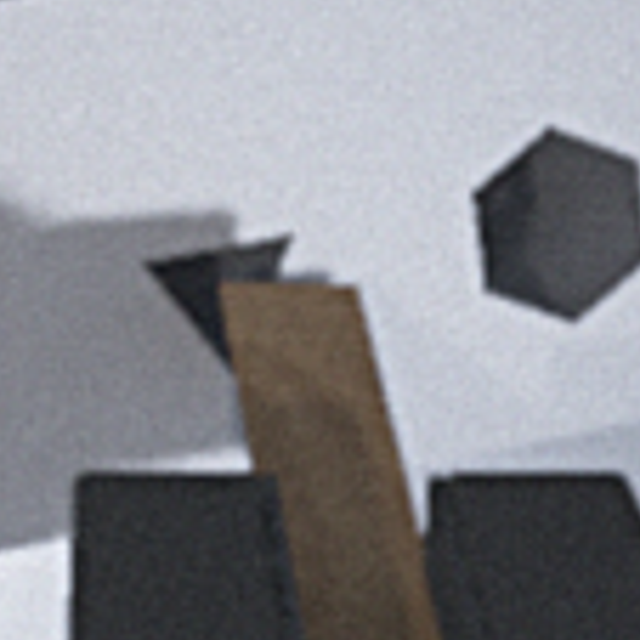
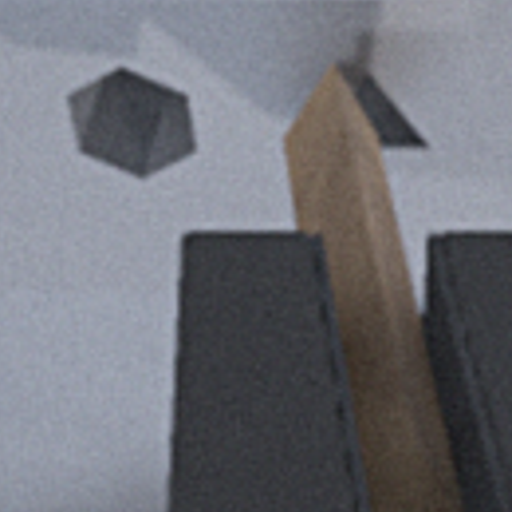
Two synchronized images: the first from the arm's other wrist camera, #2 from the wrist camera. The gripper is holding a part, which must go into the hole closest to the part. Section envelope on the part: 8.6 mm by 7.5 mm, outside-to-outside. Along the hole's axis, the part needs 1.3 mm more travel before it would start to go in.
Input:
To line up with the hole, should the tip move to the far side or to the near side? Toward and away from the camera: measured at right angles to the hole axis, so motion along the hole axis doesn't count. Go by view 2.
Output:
Far side
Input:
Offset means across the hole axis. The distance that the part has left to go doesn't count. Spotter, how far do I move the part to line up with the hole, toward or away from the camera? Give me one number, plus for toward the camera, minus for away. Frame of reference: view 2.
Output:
-1.3 mm
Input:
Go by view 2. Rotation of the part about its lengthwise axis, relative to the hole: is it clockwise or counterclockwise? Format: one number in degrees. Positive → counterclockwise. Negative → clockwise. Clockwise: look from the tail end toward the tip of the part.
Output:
-8
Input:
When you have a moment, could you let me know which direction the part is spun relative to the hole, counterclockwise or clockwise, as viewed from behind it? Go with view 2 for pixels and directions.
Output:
Clockwise
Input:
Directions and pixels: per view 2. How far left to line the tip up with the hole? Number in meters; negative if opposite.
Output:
-0.0039
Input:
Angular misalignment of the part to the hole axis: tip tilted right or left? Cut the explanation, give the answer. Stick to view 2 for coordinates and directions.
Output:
Left
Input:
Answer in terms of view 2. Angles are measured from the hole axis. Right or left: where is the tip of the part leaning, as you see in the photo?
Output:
left
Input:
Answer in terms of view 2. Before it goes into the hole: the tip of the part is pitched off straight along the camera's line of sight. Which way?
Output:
Away from the lens
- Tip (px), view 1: x=288, y=319
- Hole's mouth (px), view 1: x=224, y=292
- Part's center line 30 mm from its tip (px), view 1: x=337, y=562
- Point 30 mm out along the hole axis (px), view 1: x=371, y=405
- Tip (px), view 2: x=331, y=112
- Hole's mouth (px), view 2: x=373, y=123
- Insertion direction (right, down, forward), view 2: [0.19, -0.55, 0.81]
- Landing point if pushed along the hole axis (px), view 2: x=332, y=104
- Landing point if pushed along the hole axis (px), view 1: x=282, y=315
